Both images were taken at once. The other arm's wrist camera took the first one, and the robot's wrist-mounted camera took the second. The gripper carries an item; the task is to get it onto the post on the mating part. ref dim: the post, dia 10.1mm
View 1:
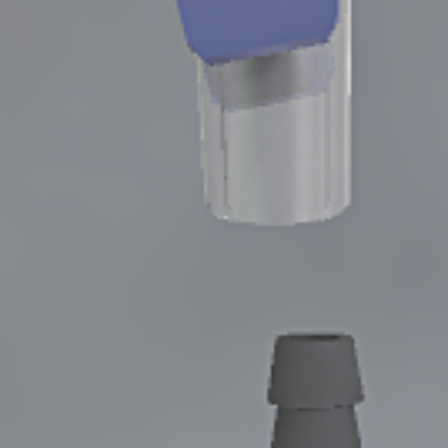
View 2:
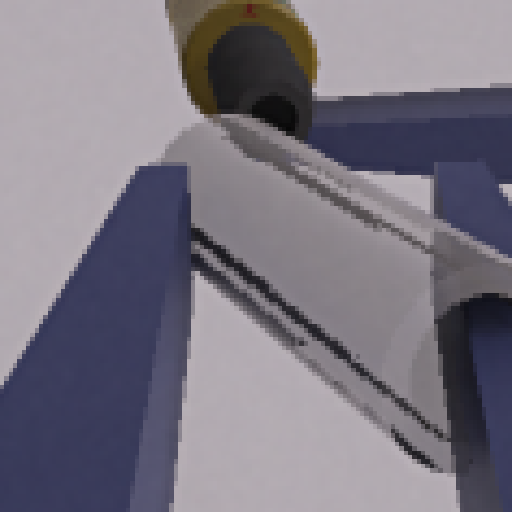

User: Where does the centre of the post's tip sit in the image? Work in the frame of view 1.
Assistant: (314, 337)

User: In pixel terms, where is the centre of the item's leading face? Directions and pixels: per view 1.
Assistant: (277, 203)

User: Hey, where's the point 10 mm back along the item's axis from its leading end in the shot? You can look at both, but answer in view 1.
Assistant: (274, 100)

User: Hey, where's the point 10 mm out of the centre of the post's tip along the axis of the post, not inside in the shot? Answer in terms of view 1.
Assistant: (312, 235)

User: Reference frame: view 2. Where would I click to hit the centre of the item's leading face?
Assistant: (225, 191)

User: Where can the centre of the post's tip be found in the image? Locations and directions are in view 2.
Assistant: (273, 119)

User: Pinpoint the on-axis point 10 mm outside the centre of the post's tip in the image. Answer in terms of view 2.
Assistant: (283, 143)

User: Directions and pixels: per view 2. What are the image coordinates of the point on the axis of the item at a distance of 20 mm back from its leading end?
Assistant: (309, 250)

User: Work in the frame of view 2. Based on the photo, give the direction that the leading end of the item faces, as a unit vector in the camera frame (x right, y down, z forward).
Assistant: [-0.39, -0.24, 0.89]

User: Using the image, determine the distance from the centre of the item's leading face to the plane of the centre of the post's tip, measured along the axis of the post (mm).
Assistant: 12.9 mm

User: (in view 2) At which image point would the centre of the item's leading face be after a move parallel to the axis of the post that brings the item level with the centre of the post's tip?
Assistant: (215, 156)

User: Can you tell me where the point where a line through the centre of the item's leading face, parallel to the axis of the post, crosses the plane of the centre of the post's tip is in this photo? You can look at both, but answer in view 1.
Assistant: (280, 330)

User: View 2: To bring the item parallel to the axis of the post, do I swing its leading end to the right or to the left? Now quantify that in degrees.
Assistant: right, 16°

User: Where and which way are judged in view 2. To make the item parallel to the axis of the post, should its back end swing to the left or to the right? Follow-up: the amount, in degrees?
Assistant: left, 16°

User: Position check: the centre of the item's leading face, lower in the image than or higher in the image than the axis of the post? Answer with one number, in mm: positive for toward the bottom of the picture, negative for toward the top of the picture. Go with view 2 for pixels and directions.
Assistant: 3.7

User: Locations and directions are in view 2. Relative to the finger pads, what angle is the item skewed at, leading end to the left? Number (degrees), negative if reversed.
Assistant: 23
